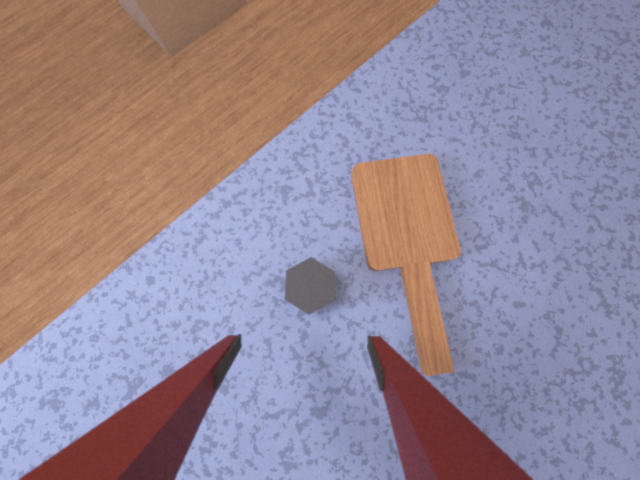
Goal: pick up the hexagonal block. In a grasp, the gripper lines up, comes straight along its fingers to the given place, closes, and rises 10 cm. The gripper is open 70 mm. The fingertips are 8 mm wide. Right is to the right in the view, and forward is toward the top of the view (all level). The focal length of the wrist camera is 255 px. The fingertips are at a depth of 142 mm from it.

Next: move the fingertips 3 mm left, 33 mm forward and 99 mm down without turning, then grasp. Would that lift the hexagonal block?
Yes.

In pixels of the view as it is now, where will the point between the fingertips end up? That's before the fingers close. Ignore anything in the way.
(308, 284)

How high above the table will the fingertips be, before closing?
19 mm

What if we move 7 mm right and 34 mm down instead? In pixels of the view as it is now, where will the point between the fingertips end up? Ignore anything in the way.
(317, 331)

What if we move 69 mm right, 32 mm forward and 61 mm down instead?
(395, 285)
